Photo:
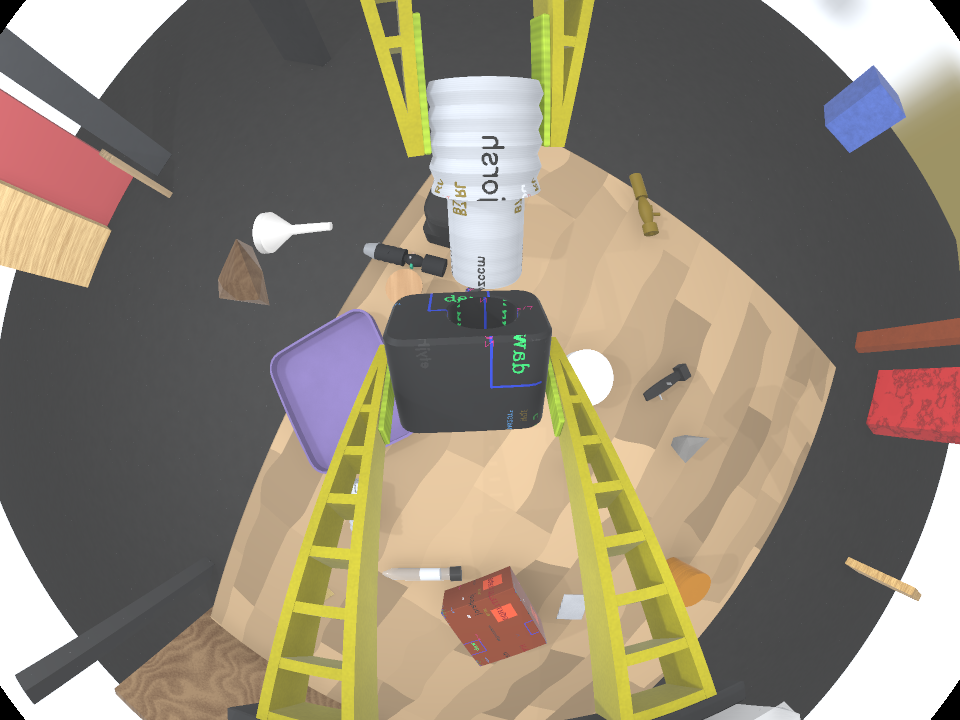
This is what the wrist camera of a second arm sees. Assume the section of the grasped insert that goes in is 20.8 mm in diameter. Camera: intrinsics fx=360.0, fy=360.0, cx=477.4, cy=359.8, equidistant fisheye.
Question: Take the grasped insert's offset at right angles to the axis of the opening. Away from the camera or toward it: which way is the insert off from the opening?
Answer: toward

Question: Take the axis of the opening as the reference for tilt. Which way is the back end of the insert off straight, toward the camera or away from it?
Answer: Toward the camera, by 5.7°.

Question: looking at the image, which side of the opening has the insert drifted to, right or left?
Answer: right

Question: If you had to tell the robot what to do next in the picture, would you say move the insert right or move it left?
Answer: I'd say move it left.

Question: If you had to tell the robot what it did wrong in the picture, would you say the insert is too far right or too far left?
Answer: I'd say it's too far right.
